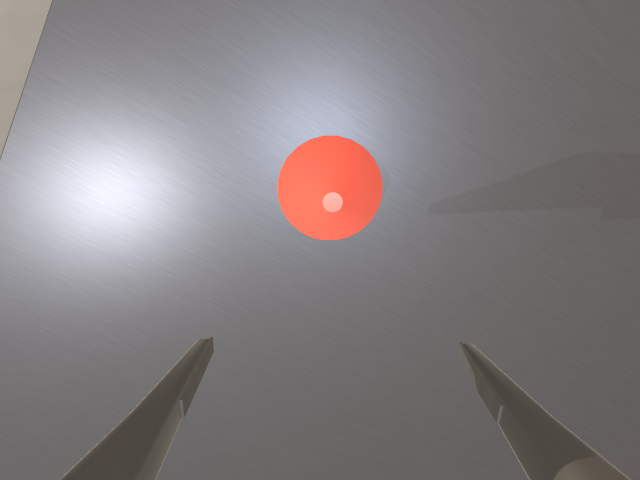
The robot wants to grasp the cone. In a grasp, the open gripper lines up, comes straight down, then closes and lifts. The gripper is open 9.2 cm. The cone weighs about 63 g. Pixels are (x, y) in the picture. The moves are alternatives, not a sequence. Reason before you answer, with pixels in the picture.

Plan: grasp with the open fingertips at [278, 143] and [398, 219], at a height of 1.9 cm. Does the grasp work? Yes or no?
Way in: clear.
The fingers overlap it by 2.1 cm from their tips.
They meet a corner or a slope.
That's too steep for friction to hold.
Answer: No

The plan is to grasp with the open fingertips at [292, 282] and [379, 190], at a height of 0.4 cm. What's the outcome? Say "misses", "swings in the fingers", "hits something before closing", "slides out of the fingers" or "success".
Way in: a finger hits the cone at [377, 187].
Answer: hits something before closing
